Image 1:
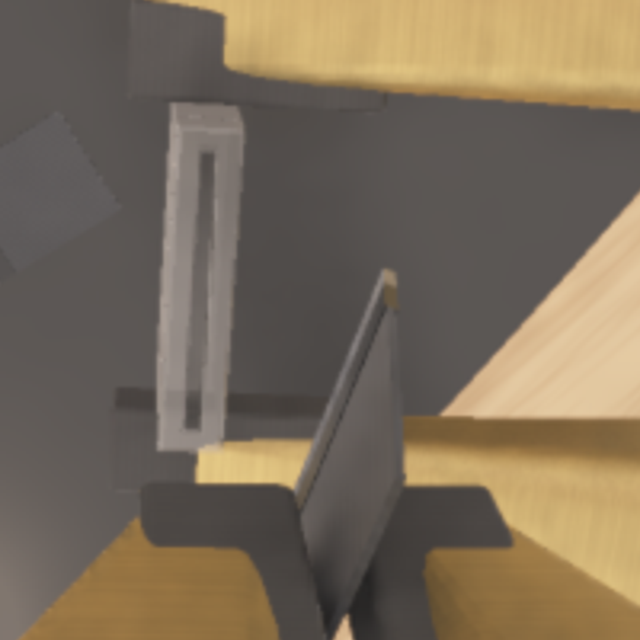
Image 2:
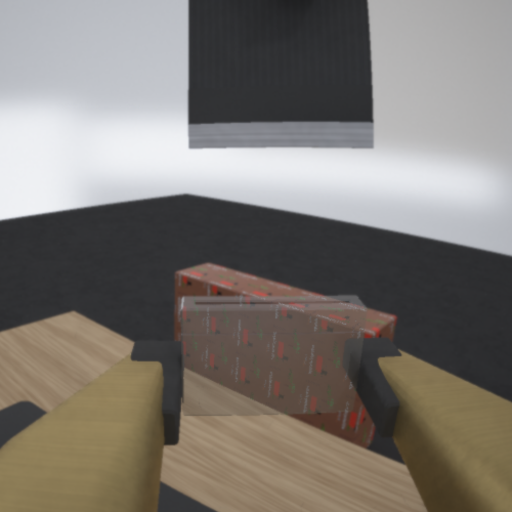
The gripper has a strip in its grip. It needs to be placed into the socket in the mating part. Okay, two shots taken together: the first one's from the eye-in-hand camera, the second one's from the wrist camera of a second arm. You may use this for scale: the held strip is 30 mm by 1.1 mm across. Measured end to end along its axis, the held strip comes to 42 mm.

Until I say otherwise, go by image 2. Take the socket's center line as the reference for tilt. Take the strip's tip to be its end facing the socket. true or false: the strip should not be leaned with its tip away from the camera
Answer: false
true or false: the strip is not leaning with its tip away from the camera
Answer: true
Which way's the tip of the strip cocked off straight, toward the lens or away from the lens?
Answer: Toward
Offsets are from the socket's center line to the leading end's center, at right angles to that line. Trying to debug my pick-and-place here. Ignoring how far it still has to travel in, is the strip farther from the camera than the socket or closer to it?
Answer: Closer
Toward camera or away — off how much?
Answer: 10.0 mm toward the camera.
